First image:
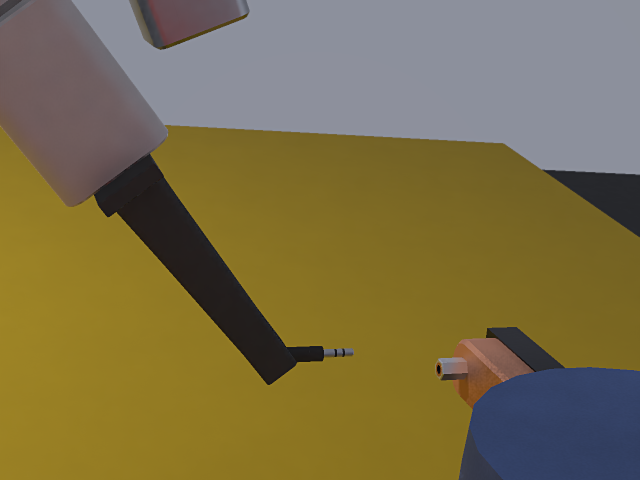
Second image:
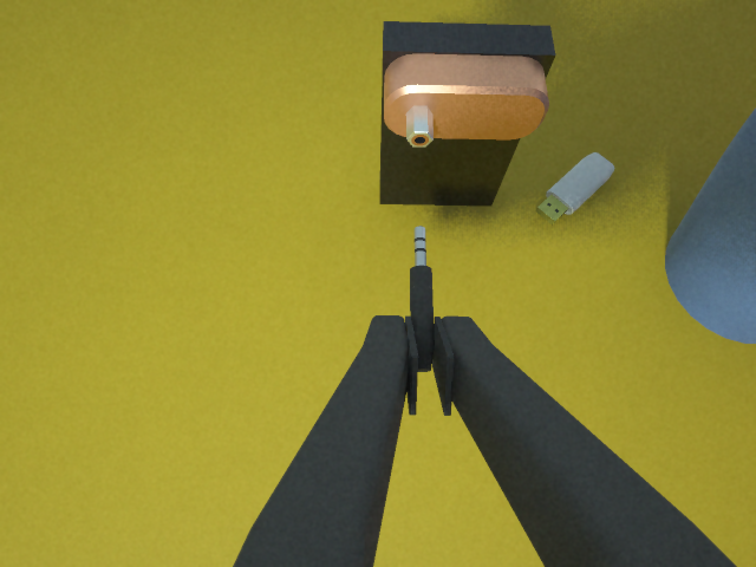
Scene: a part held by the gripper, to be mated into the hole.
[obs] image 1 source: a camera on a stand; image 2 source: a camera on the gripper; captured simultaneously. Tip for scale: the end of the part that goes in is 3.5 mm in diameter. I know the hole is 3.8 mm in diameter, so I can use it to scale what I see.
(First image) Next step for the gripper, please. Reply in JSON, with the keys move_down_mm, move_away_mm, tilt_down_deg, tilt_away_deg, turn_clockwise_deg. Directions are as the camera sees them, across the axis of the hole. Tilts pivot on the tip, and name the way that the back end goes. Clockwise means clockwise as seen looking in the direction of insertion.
{"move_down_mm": 8.9, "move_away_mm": 2.2, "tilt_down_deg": 0, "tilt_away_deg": 0, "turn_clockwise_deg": 0}
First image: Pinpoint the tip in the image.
(352, 352)
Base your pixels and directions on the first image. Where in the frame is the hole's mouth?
(438, 369)
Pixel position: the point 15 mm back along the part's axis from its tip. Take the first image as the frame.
(319, 353)
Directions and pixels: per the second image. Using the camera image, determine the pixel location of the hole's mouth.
(420, 140)
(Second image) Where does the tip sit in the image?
(419, 227)
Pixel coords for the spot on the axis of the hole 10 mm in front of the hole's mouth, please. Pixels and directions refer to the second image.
(420, 163)
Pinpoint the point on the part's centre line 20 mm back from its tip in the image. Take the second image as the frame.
(421, 289)
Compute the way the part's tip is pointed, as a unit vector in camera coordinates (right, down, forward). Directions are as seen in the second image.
[0.01, -0.92, 0.40]
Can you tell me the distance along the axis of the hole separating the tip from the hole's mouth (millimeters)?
40
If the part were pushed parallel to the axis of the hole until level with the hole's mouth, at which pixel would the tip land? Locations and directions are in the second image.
(417, 122)
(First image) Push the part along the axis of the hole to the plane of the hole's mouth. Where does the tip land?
(439, 348)
